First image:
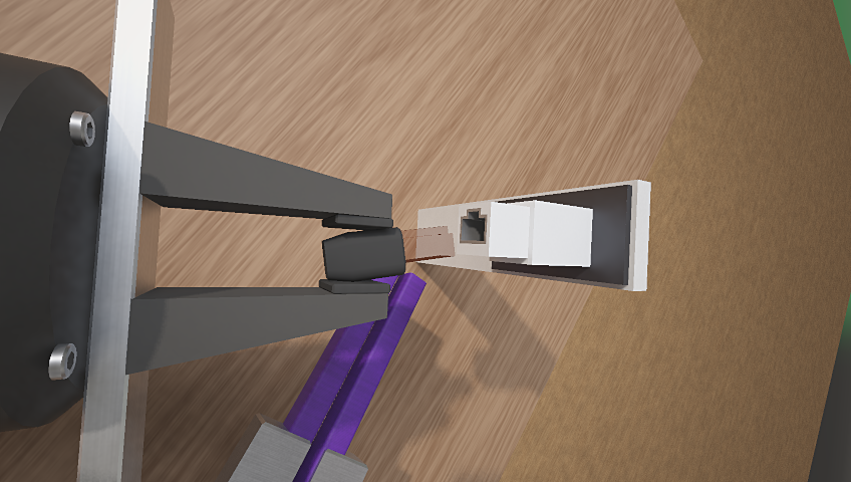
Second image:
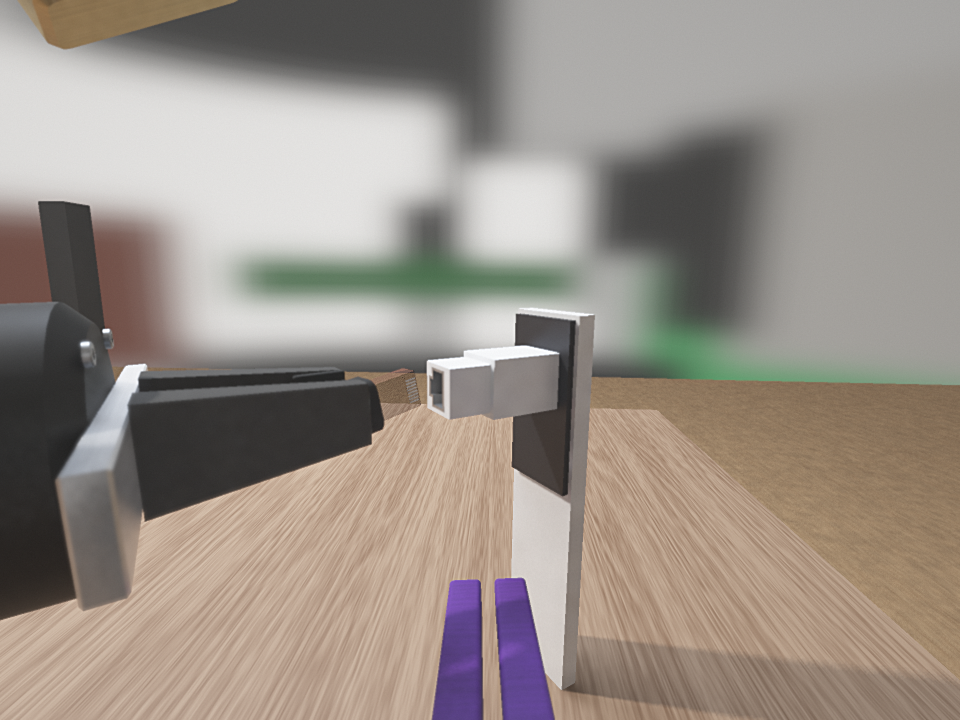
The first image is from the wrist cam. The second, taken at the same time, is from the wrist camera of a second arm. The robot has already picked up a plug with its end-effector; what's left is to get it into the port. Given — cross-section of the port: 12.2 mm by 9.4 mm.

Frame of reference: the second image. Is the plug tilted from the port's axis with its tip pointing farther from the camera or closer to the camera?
farther
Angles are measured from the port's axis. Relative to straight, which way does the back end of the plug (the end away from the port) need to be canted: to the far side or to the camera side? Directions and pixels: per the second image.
Far side
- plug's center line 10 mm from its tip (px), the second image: (385, 396)
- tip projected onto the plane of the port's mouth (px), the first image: (478, 246)
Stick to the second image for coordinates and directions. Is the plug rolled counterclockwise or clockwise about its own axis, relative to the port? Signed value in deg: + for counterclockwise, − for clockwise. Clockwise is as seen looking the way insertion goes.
+1.8
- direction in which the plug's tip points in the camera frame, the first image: [0.94, -0.11, 0.32]
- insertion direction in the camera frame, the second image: [0.85, -0.08, 0.52]
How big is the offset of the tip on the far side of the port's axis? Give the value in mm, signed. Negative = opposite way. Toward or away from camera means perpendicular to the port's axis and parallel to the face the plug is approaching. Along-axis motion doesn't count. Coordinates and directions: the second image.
-6.0
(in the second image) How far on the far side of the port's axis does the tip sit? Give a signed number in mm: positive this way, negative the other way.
-6.0
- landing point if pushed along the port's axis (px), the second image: (445, 382)
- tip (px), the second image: (412, 386)
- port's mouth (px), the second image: (437, 389)
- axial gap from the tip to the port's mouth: 11.8 mm
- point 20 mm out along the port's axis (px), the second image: (381, 396)
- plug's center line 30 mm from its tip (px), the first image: (343, 257)
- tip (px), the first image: (446, 244)
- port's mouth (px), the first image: (472, 229)
